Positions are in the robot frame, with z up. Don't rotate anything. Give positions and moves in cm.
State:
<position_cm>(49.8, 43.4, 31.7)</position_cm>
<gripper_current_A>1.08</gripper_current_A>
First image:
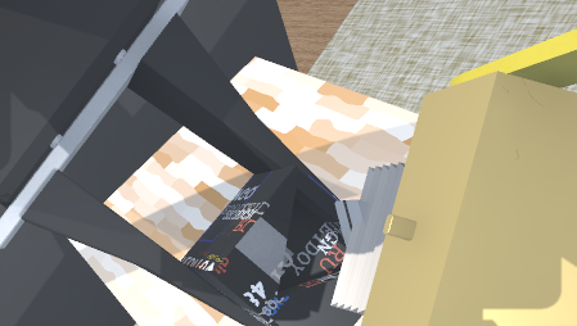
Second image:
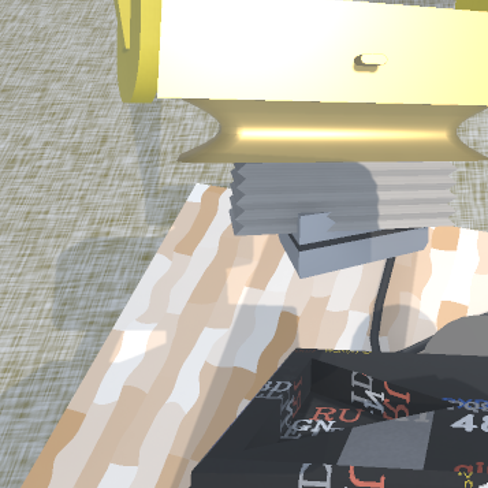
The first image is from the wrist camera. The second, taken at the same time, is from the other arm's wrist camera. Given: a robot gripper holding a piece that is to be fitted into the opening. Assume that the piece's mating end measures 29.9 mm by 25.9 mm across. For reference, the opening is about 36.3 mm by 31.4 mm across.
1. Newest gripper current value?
1.08 A
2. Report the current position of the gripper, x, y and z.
(49.8, 43.4, 31.7)
